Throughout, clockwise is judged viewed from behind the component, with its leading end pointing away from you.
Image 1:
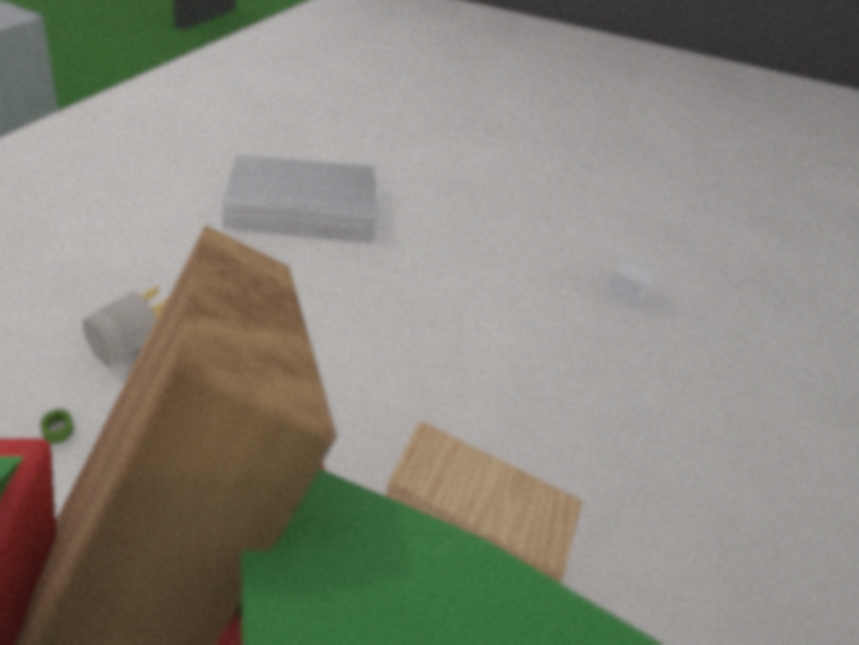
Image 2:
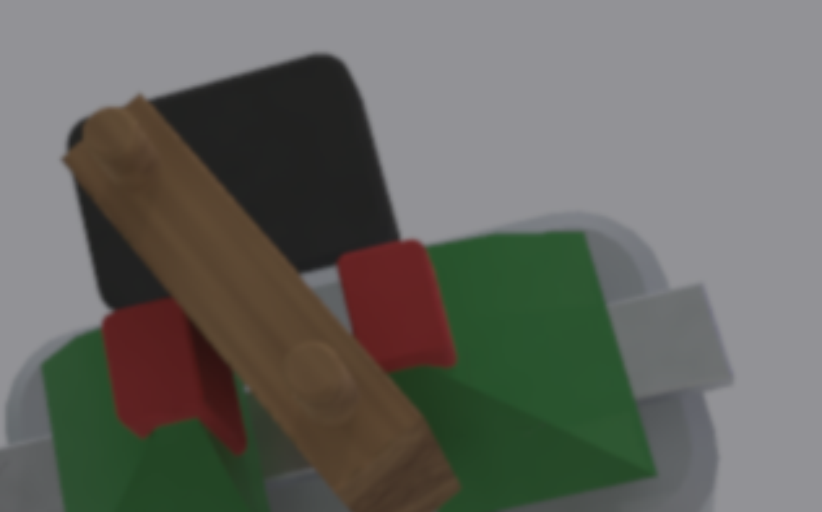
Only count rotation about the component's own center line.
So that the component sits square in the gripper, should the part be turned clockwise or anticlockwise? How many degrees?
27.2 degrees anticlockwise
